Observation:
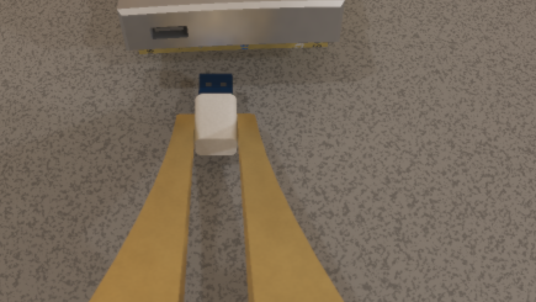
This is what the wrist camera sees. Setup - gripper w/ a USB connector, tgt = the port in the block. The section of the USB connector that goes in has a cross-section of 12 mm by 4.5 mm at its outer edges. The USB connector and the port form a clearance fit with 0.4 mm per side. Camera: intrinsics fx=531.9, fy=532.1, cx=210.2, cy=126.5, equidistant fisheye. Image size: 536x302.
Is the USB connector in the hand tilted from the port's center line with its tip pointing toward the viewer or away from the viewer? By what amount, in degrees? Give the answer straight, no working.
0 degrees
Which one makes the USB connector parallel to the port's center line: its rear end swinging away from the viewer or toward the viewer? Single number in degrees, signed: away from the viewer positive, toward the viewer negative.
0
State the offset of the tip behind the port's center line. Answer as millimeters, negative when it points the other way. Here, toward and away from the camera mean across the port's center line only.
19.8
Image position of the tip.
(215,77)
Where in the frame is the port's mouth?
(169,32)
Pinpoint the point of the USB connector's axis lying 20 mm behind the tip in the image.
(215,120)
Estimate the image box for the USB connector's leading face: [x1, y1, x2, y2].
[199, 72, 232, 81]
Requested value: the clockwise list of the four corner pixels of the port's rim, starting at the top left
(149,27), (187,25), (188,37), (151,39)
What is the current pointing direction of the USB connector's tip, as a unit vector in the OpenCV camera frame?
[0.00, -0.78, 0.62]
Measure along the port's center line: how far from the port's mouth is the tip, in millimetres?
1.0 mm
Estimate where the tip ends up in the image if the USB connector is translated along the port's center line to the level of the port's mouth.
(215,75)
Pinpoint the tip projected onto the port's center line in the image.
(168,34)
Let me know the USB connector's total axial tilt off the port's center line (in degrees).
0
